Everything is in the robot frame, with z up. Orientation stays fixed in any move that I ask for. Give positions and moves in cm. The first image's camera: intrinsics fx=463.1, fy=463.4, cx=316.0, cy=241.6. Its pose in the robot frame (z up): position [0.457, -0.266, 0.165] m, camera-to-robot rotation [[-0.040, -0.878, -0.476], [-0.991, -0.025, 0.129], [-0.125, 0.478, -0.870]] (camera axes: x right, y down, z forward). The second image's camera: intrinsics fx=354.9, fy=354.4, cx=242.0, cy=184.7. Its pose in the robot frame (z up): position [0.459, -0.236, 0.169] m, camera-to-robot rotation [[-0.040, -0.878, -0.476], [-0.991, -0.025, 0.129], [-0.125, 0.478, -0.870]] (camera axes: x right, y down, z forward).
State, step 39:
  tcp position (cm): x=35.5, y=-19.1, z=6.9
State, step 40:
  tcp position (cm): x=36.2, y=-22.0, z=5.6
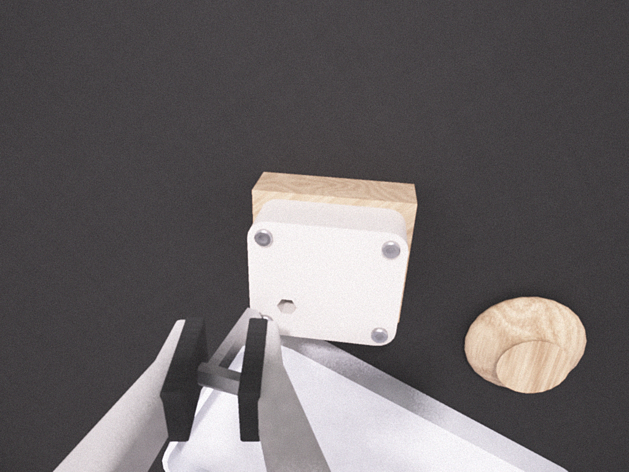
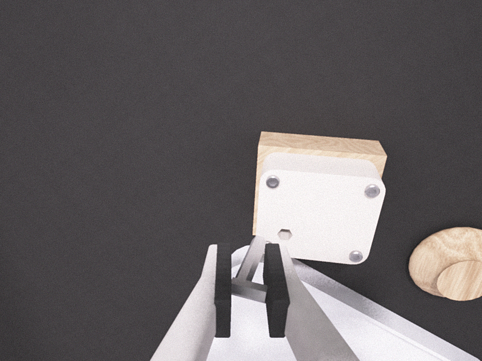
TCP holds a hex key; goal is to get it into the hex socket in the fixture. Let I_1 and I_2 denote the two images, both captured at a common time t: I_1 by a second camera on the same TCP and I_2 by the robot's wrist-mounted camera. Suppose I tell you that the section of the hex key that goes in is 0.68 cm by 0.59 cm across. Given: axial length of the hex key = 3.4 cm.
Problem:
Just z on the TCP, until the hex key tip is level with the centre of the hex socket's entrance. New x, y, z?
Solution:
x=36.2, y=-22.0, z=5.2

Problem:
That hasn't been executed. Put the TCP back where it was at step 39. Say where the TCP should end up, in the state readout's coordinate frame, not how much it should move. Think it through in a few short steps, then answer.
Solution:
Now at x=36.2, y=-22.0, z=5.6
Move by x=-0.7, y=2.9, z=1.3
x: 36.2 - 0.7 = 35.5
y: -22.0 + 2.9 = -19.1
z: 5.6 + 1.3 = 6.9
Answer: x=35.5, y=-19.1, z=6.9
